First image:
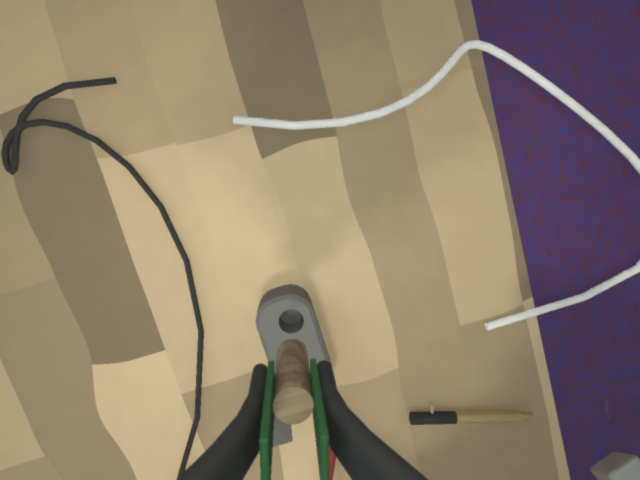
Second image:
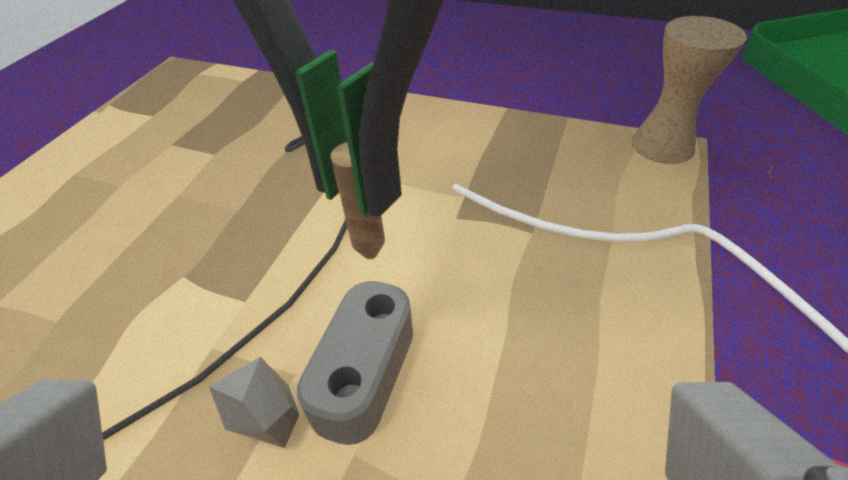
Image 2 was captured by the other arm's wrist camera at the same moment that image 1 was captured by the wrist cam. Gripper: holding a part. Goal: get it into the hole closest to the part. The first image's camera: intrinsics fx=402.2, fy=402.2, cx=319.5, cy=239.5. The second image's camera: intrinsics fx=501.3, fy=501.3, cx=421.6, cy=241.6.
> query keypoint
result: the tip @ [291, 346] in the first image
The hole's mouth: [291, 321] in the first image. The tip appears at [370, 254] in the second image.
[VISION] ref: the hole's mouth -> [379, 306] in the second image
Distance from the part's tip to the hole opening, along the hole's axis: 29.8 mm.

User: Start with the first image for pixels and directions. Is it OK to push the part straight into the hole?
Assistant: Yes. It's lined up and straight, so slide it straight in.
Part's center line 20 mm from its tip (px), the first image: [292, 369]
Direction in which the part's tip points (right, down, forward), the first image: [-0.08, -0.13, 0.99]
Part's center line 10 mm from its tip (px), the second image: [366, 234]
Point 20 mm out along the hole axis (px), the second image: [374, 272]
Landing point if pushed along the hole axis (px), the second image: [379, 305]
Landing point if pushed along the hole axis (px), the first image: [291, 321]
